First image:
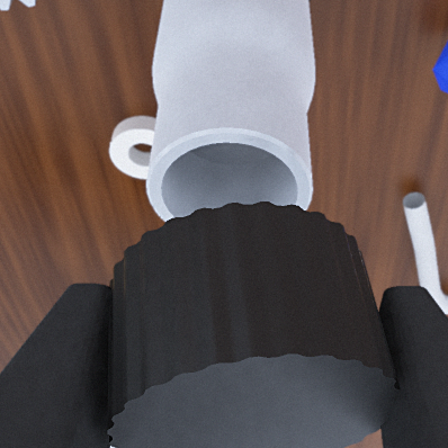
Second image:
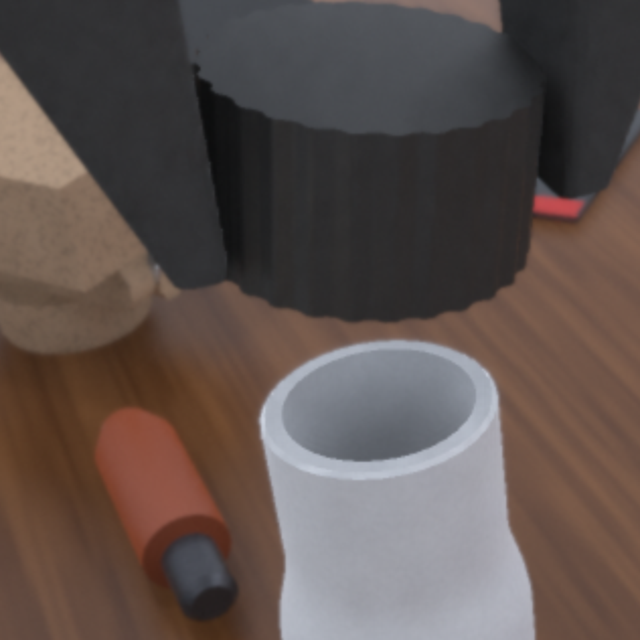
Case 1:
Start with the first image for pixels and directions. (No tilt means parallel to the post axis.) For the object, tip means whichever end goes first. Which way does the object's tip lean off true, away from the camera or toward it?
Toward
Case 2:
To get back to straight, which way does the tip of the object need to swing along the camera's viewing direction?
Away from the camera
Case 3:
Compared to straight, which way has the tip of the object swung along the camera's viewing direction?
Toward the camera
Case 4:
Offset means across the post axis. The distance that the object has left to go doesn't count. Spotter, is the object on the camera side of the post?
Yes
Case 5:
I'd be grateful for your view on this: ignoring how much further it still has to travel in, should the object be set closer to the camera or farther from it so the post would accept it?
farther
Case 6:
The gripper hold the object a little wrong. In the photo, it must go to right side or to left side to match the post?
Left side
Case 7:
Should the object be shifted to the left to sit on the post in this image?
Yes
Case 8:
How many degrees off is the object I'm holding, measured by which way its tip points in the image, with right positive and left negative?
-7°
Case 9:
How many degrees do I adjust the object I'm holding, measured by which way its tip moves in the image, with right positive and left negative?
7°
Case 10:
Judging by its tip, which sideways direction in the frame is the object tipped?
Left
